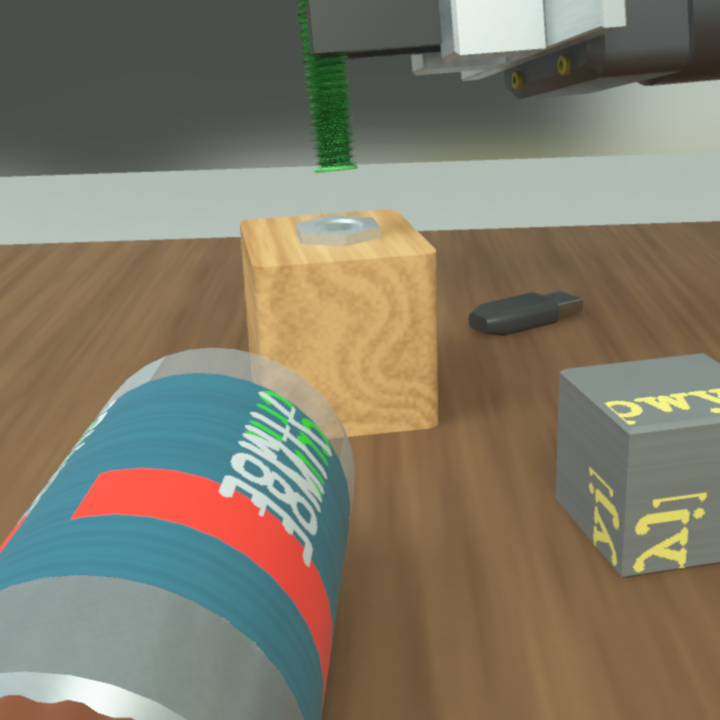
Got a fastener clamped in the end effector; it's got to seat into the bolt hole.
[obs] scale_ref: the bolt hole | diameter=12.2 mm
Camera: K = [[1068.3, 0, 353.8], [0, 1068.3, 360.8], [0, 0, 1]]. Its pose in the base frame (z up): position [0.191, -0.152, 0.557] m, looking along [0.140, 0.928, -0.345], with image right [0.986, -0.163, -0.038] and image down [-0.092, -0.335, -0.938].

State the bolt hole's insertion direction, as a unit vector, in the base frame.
[0.00, 0.00, -1.00]
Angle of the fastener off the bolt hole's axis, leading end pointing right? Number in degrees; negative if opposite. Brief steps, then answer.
Leading end at [336, 170]
20 mm back along its center line: [328, 92]
If it were straight, that would be at [332, 92]
The difference has a component of 4.4 px left
At about 3.92 px/mm, that's 4.4 / 3.92 = 1.1 mm
Its tail end leans asin(1.1 / 20) = 3° that way, so its leading end points right
Answer: 3
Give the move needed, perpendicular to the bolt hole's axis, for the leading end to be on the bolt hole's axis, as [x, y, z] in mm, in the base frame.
[0.3, 4.5, 0.0]
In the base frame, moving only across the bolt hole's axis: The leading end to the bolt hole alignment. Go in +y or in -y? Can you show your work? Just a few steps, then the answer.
Move right ≈ -0.3 mm, along [0.99, -0.14, 0.00]
Move away from the camera ≈ 4.5 mm, along [0.14, 0.99, 0.00]
y: -0.3 × -0.14 + 4.5 × 0.99 = 4.5 mm
Answer: +y
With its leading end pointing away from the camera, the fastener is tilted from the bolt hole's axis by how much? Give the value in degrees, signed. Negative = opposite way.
-11
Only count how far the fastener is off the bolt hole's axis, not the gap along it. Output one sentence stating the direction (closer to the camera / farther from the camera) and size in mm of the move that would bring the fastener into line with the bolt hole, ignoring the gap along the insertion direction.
Move it 4.5 mm farther from the camera.
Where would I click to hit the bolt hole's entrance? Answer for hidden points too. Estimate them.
[337, 224]
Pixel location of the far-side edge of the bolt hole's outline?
[337, 219]
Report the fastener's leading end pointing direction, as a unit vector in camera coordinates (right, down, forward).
[0.10, 0.98, 0.16]
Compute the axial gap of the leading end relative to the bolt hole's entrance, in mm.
15.3 mm
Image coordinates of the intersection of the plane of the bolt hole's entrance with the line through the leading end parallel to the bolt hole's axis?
[338, 228]
